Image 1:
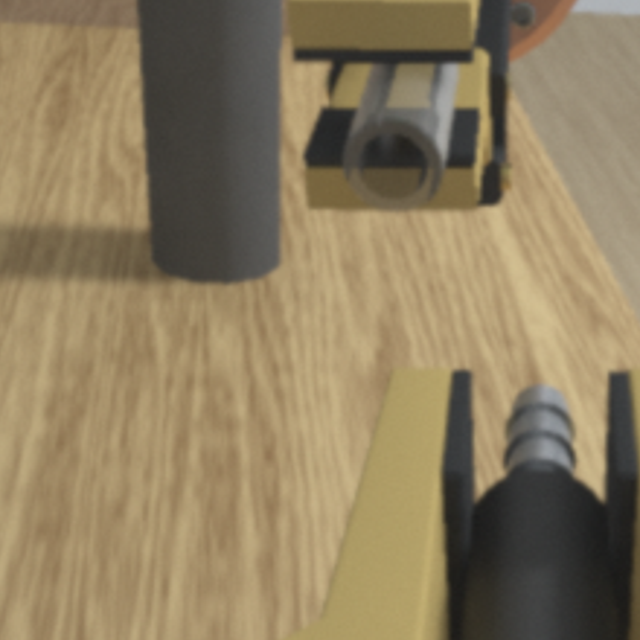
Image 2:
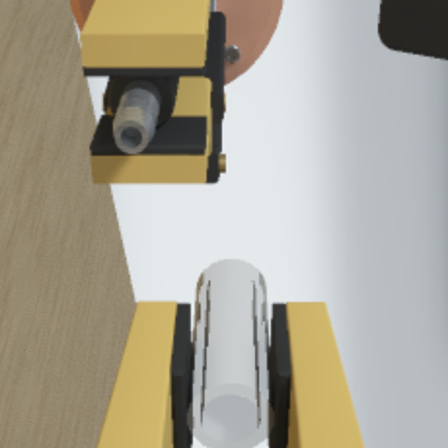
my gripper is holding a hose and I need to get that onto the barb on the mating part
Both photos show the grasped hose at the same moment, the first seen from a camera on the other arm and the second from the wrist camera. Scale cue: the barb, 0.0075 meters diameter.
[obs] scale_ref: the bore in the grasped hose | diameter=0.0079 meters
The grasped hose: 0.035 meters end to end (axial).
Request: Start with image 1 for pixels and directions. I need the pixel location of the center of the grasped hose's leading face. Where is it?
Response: (393, 166)

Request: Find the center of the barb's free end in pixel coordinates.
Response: (539, 408)

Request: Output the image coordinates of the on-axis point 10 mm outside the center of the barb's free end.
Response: (540, 361)

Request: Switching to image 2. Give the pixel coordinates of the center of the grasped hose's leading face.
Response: (231, 289)

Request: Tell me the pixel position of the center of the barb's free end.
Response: (131, 137)

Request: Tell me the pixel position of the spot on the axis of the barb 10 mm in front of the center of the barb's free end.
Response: (125, 158)

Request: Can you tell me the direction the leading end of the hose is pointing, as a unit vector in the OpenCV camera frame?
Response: [0.02, -0.58, 0.82]

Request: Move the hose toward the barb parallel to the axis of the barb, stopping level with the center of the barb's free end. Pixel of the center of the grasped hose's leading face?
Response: (231, 226)

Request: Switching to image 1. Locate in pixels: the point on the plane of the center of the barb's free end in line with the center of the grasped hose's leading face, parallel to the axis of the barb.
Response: (371, 256)

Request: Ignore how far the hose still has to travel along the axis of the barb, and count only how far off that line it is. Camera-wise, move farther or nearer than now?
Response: Farther

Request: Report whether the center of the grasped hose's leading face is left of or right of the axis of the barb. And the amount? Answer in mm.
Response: 19 mm left

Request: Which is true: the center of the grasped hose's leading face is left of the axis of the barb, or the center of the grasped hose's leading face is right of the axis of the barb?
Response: left

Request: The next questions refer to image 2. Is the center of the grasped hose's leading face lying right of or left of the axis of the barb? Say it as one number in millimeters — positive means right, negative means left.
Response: 20

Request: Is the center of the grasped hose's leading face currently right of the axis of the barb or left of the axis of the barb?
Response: right
